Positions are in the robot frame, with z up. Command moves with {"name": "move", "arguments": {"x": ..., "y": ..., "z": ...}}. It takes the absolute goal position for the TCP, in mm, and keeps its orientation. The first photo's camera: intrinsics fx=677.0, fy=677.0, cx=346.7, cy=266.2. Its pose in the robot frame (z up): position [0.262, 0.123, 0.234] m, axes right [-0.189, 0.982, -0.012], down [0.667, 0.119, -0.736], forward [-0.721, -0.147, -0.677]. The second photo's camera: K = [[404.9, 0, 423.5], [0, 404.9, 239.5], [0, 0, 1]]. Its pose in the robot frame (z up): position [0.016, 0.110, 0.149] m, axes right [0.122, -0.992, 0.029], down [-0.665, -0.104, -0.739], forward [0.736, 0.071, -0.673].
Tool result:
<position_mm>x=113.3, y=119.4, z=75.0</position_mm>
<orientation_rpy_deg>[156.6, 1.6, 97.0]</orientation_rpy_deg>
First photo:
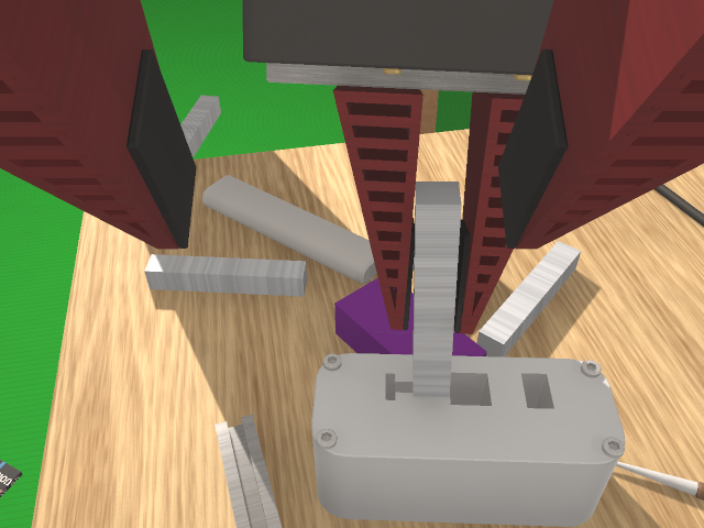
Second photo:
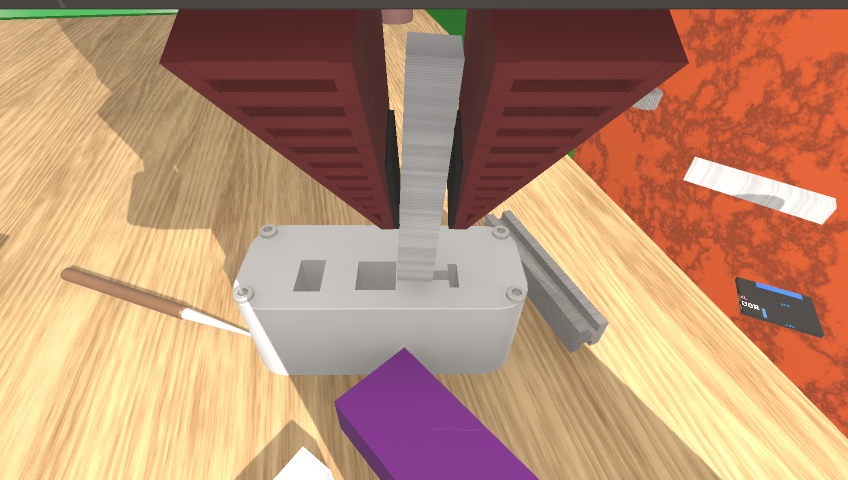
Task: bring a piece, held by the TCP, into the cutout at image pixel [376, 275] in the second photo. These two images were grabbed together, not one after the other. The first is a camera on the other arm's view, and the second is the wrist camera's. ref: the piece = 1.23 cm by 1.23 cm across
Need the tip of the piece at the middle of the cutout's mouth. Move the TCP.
{"name": "move", "arguments": {"x": 110.5, "y": 132.9, "z": 72.0}}
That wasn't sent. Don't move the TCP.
{"name": "move", "arguments": {"x": 113.3, "y": 119.4, "z": 75.0}}
